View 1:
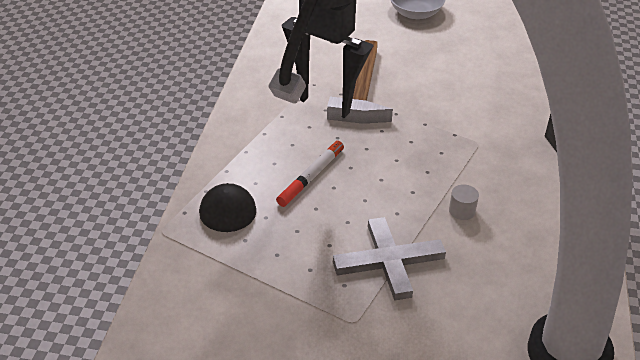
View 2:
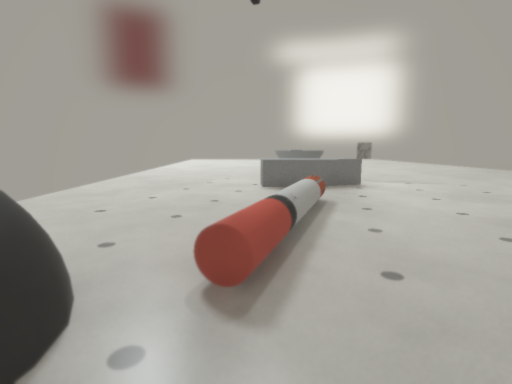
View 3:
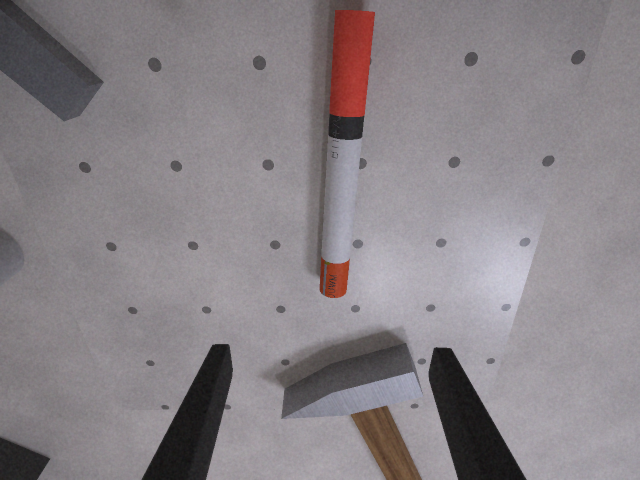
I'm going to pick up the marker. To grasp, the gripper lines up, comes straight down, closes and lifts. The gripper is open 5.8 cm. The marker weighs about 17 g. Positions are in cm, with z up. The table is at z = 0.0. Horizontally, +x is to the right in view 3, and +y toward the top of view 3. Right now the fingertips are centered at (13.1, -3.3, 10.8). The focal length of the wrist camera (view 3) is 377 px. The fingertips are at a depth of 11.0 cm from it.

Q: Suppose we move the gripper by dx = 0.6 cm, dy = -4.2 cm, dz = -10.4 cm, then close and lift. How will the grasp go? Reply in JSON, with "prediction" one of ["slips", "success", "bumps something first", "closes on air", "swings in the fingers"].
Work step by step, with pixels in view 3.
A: Open fingertips: (286, 272) and (385, 274)
Their height above the table: 0.4 cm
Way in: clear.
The fingers overlap it by 1.2 cm from their tips.
Width at the pads: 1.5 cm
Once gripped, the pads press on it head-on.
Weight: about 17 g
Center of mass: (342, 175), 6.2 cm horizontally from the middle of where it's gripped
The pads can hold that.
Answer: {"prediction": "success"}

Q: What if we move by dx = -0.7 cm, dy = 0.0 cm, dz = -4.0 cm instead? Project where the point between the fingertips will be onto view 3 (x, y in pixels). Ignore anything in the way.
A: (311, 278)

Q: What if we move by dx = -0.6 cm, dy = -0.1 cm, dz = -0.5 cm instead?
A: (311, 350)
